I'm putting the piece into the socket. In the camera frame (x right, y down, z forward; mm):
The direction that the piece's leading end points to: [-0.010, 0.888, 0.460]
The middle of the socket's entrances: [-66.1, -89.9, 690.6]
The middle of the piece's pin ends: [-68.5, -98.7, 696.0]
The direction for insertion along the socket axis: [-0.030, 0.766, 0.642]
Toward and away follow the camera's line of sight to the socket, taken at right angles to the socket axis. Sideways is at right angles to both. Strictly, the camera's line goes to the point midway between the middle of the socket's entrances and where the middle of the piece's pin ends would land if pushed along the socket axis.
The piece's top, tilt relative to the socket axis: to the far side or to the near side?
far side
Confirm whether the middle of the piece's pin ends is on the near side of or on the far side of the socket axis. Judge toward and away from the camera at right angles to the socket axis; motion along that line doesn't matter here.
far side
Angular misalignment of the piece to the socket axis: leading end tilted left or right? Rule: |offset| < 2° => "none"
none
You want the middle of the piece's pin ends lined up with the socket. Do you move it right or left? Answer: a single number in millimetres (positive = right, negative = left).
1.5
